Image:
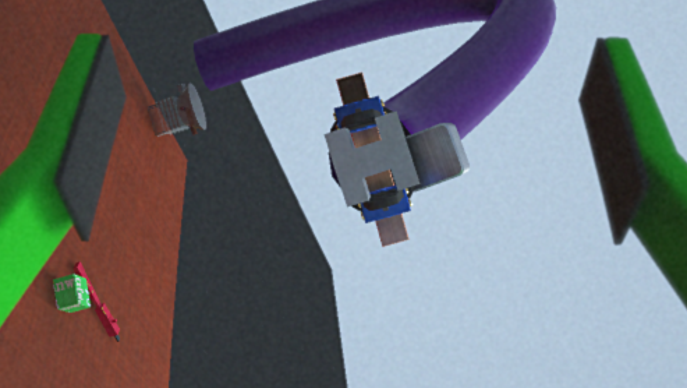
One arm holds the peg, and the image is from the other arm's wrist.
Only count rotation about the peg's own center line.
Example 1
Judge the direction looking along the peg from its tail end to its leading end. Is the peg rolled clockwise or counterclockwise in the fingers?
clockwise
